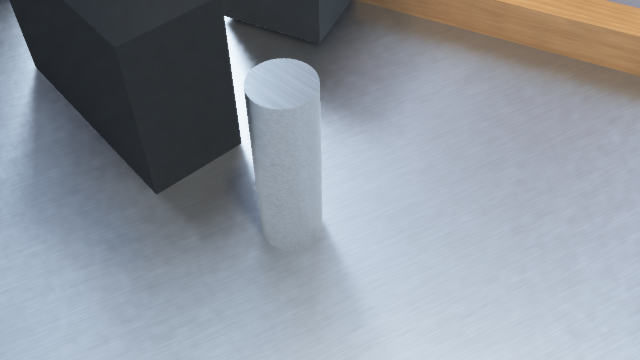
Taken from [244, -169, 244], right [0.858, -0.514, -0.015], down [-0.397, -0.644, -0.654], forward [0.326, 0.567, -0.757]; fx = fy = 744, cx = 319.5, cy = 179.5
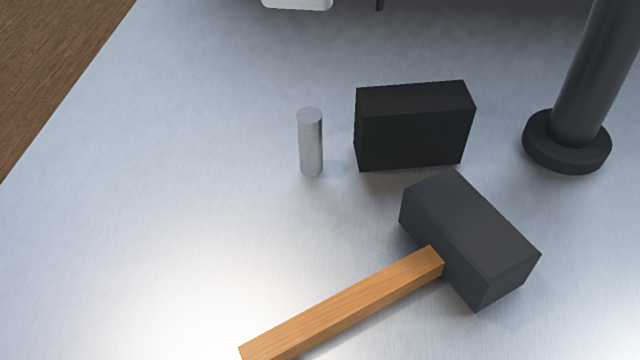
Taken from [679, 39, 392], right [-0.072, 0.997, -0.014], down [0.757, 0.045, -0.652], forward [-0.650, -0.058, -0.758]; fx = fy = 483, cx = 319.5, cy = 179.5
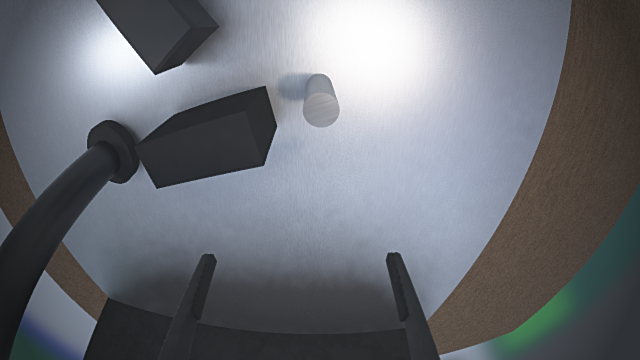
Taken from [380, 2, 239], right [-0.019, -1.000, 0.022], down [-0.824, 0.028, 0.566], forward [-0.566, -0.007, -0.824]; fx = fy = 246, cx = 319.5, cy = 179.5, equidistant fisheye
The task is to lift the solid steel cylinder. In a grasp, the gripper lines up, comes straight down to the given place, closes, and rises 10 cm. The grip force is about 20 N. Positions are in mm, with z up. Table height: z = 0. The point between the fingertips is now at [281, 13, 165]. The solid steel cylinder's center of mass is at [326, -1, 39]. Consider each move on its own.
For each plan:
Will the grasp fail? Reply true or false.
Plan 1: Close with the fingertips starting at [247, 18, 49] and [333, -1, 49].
true
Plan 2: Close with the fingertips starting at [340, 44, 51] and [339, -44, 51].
true
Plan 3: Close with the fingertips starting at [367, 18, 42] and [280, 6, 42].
true
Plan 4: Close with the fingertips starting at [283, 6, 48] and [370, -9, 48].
false
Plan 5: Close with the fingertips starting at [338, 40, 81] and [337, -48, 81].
true
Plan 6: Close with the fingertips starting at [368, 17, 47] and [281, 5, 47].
true
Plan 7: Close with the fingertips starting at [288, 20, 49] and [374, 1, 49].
true
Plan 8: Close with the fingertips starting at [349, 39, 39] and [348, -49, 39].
true
